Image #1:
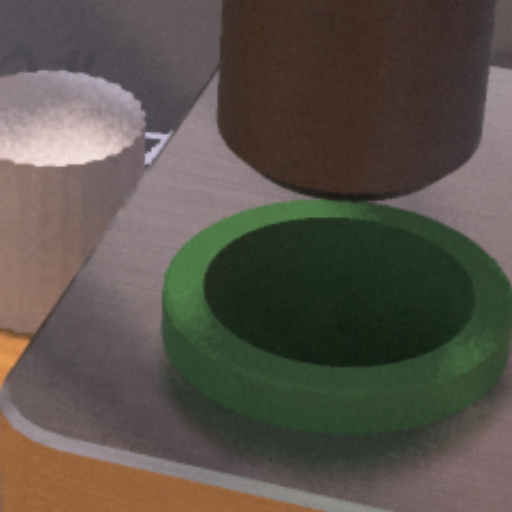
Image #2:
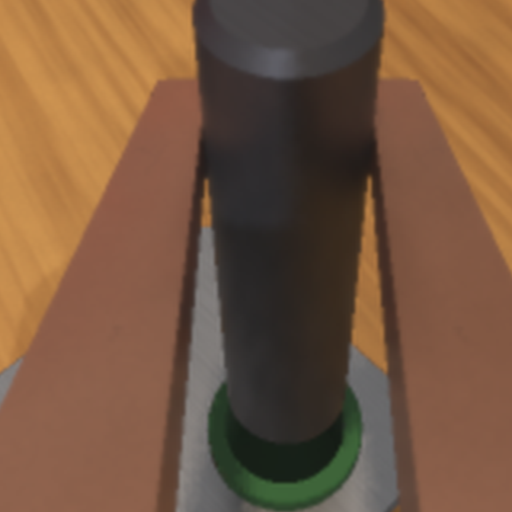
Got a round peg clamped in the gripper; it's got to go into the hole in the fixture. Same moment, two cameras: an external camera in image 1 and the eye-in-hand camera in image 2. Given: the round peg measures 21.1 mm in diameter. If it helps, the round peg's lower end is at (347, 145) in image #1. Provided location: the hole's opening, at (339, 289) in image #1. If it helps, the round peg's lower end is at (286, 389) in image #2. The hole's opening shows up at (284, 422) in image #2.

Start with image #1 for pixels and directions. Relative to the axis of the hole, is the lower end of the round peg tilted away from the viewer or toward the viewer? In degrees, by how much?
0°
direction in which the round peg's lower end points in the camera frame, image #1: [-0.02, 0.73, 0.69]
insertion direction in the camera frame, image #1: [-0.02, 0.73, 0.68]
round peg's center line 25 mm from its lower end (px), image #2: (287, 316)
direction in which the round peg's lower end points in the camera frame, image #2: [0.00, 0.71, 0.71]
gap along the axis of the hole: 13.6 mm
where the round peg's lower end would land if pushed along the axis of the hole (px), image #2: (286, 422)
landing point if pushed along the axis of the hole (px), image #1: (335, 290)
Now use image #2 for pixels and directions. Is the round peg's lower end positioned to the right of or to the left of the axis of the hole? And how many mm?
right, 0.3 mm
